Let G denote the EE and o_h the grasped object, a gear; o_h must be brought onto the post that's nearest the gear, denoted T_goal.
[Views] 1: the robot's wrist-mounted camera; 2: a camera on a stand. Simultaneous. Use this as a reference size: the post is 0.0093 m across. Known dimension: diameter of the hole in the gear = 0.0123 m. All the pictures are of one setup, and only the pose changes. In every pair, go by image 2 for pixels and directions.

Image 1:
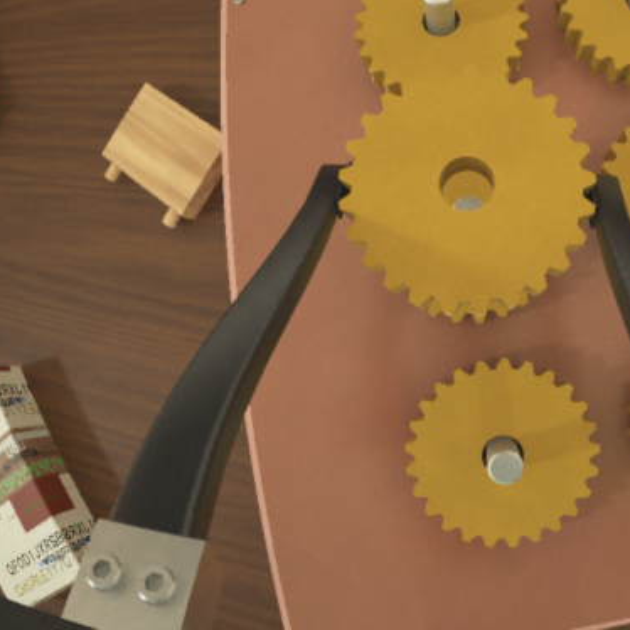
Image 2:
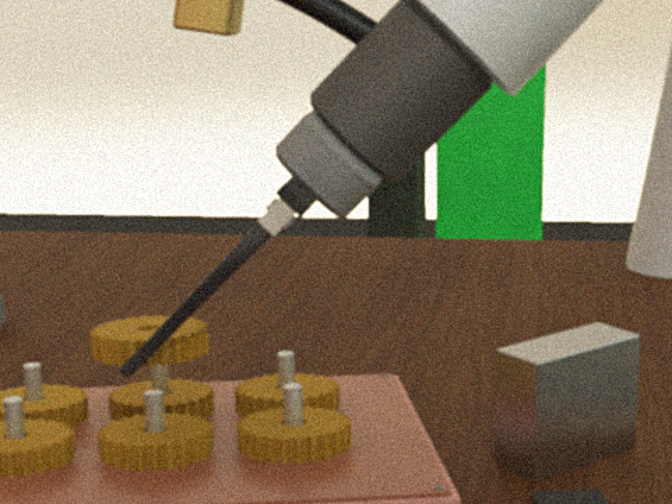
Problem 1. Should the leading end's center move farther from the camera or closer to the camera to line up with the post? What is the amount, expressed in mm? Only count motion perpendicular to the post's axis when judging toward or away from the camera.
0.0 mm

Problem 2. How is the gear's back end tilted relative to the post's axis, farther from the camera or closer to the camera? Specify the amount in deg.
0.0°

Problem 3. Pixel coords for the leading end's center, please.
(150, 352)

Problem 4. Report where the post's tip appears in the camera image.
(153, 392)

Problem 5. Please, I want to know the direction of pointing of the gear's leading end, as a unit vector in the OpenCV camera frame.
[0.04, 0.98, 0.20]

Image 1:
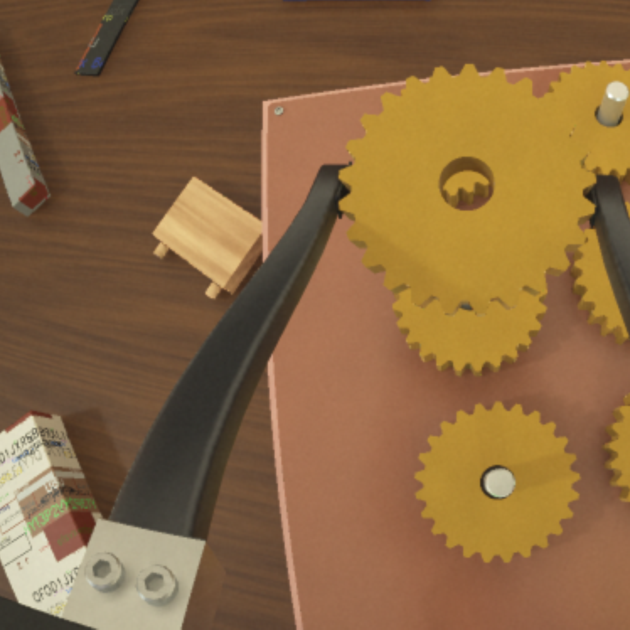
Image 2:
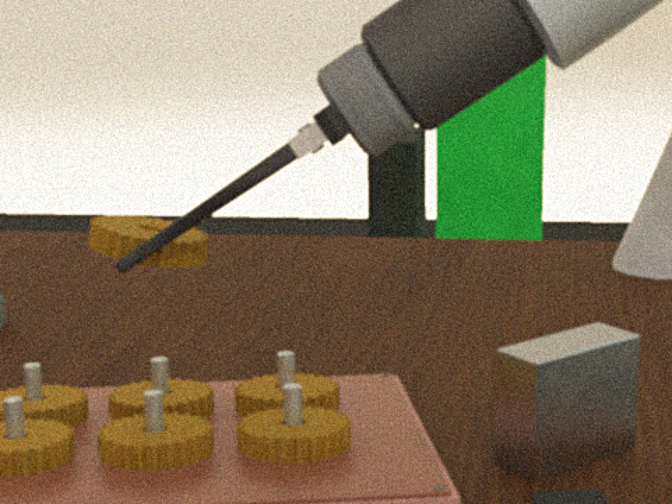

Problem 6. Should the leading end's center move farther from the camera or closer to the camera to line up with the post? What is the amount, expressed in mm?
Farther, 1.2 mm

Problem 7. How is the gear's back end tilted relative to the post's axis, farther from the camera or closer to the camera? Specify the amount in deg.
Closer, 3.4°

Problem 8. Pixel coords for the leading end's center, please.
(147, 253)

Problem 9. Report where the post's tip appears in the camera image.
(153, 392)

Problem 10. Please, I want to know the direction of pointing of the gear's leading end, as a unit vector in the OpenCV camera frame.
[-0.17, 0.96, 0.23]

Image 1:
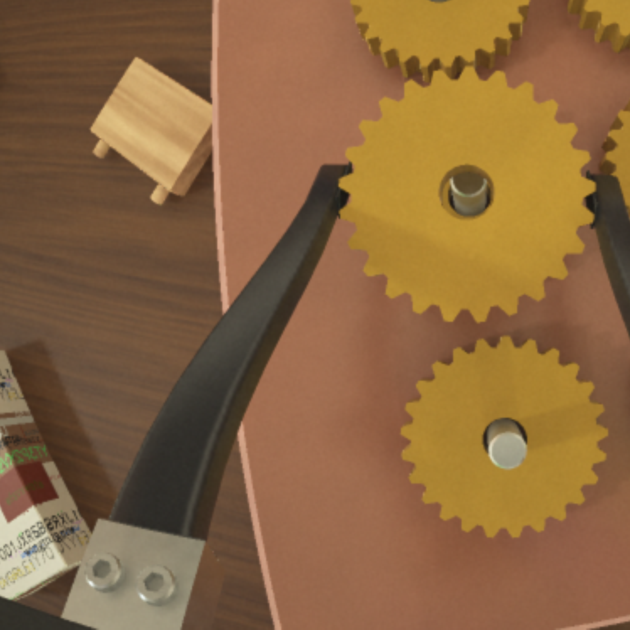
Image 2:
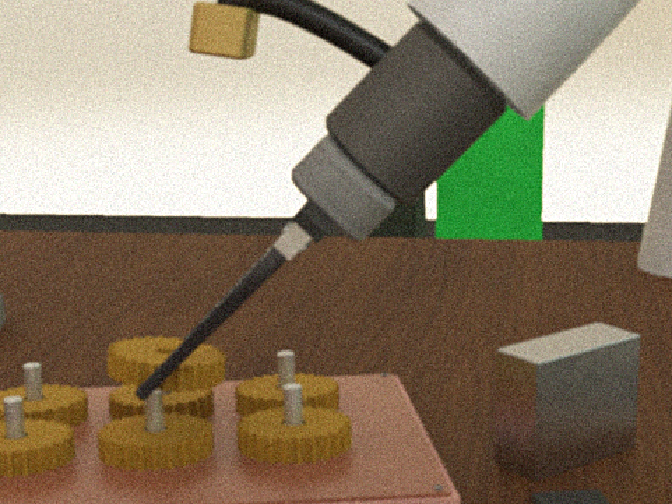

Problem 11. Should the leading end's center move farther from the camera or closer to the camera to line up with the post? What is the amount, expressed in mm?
Farther, 1.5 mm

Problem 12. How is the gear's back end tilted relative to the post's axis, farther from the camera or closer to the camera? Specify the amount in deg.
Closer, 1.3°

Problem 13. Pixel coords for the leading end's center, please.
(165, 375)

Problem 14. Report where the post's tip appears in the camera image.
(153, 392)

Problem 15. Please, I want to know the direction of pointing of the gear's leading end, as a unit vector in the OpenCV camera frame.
[-0.09, 0.97, 0.21]

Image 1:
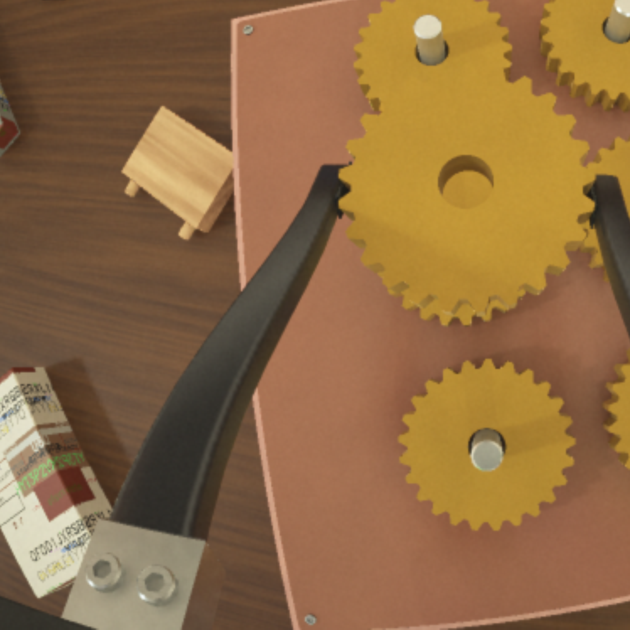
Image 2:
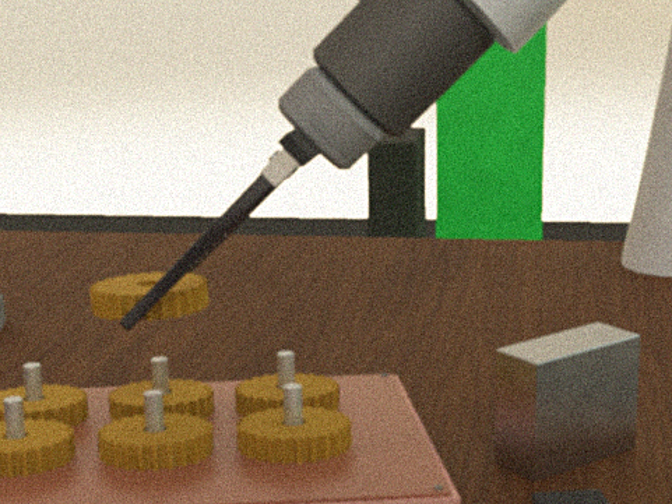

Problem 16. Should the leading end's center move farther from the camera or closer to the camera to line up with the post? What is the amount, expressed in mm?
Closer, 5.1 mm

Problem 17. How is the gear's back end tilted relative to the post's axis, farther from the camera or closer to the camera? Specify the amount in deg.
Closer, 0.7°

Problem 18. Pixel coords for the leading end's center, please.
(150, 307)

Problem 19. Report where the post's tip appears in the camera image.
(153, 392)

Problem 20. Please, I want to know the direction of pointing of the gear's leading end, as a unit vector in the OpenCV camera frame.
[0.05, 0.98, 0.21]

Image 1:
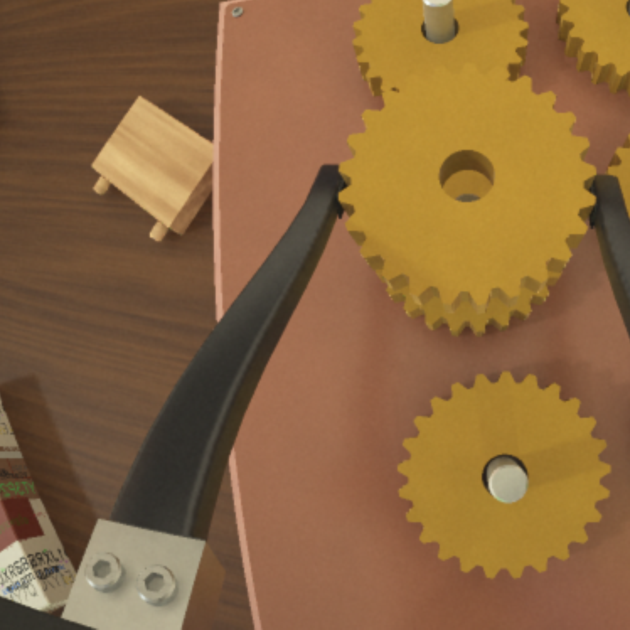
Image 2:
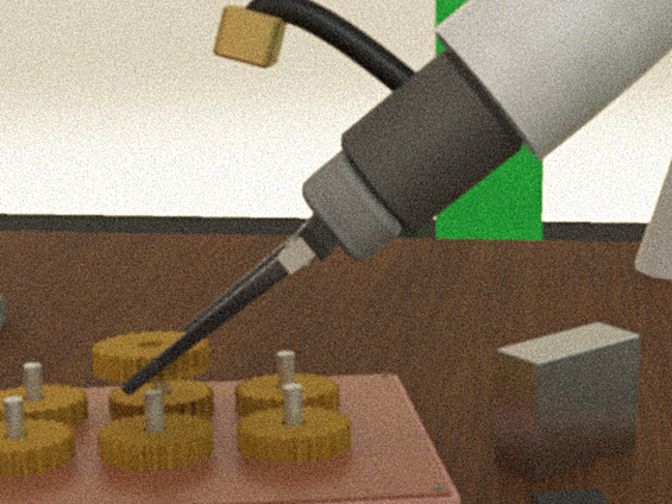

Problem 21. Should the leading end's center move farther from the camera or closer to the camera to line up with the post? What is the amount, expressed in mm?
0.0 mm

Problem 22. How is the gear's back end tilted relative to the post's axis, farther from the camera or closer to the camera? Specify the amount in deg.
Closer, 0.3°

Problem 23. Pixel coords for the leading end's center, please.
(151, 368)

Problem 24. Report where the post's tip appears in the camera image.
(153, 392)

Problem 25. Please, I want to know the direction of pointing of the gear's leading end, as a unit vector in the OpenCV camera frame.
[0.03, 0.98, 0.20]
